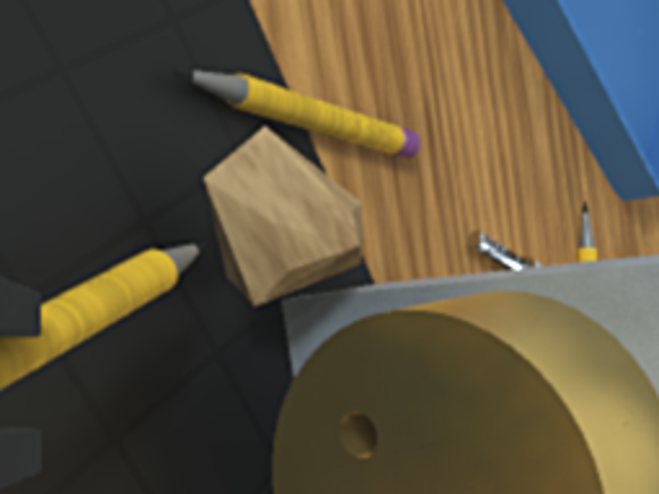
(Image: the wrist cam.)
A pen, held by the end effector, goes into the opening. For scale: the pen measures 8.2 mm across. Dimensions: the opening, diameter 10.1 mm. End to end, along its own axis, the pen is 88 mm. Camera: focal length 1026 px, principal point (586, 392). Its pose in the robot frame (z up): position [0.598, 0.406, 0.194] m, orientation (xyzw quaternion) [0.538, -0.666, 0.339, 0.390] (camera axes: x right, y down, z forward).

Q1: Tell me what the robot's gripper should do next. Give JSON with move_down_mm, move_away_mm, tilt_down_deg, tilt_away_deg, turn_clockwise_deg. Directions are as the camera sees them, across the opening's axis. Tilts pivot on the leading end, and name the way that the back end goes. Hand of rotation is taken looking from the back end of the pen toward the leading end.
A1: {"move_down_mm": 45.8, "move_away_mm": -24.2, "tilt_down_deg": -15, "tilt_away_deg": 16, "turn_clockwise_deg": 0}

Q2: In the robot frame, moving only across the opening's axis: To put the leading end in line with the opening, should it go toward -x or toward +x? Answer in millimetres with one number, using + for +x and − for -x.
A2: -43

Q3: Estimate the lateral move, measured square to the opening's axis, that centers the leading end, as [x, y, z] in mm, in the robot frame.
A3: [-43.3, 0.0, 28.4]

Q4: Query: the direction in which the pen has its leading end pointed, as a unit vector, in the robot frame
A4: [0.23, -0.93, -0.29]

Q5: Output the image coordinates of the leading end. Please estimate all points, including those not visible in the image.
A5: (203, 244)

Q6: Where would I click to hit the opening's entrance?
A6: (358, 434)

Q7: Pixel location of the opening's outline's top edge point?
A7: (352, 411)

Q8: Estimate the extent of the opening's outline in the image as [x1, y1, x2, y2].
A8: [339, 411, 377, 457]

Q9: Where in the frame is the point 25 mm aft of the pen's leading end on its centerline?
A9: (141, 279)

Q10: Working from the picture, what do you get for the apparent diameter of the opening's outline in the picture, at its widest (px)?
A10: 47 px

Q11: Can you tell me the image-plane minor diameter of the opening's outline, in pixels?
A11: 36 px

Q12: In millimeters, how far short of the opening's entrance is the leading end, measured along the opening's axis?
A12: 6 mm

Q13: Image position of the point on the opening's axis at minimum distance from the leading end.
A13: (338, 441)

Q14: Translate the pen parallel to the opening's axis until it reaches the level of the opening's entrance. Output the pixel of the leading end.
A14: (226, 242)

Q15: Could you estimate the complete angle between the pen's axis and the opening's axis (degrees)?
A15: 22 degrees
